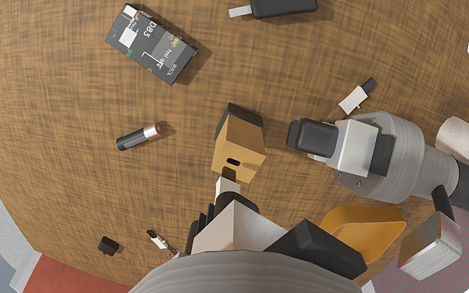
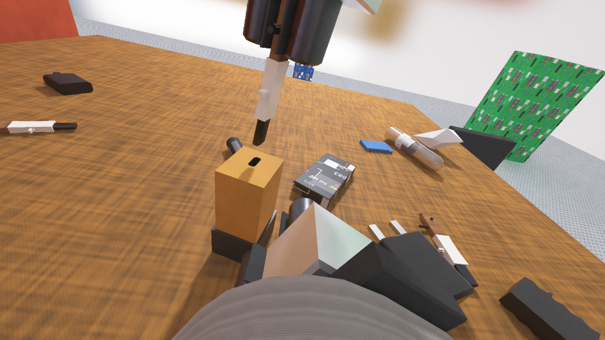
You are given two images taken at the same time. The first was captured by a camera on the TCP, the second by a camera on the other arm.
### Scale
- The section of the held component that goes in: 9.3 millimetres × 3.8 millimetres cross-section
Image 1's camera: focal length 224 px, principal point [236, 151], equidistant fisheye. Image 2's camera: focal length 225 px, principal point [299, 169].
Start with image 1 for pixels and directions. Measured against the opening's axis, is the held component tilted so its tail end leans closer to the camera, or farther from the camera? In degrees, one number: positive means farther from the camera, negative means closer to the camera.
-6

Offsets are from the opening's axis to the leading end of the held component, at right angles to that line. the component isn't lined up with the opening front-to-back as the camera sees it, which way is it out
forward, toward the camera

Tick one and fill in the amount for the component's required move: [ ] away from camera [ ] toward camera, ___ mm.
Away from camera, 0.9 mm

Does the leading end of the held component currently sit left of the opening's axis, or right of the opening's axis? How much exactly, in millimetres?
2.5 mm left

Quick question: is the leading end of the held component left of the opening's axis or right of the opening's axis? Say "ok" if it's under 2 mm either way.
Left

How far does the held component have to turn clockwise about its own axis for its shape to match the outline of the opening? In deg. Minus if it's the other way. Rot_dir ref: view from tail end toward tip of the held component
-3

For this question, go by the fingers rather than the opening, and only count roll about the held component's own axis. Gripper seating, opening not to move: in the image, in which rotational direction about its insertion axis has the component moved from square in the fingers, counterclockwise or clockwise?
Counterclockwise

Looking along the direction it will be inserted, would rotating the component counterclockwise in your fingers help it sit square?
No

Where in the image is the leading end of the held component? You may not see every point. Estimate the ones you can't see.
[229, 170]

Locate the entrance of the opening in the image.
[233, 162]

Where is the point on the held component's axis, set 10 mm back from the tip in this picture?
[228, 179]

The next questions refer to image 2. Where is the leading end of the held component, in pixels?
[258, 142]

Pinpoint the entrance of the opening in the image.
[254, 161]

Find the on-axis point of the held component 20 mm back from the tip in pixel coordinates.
[267, 106]

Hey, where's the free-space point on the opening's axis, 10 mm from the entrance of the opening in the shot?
[256, 145]

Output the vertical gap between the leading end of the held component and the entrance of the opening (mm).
10.8

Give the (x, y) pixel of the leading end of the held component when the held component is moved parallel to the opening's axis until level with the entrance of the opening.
[256, 159]

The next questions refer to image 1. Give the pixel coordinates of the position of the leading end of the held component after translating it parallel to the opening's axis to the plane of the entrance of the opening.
[229, 160]

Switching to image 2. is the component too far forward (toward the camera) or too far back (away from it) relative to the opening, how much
too far back, 2.5 mm

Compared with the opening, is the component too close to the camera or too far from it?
Too far
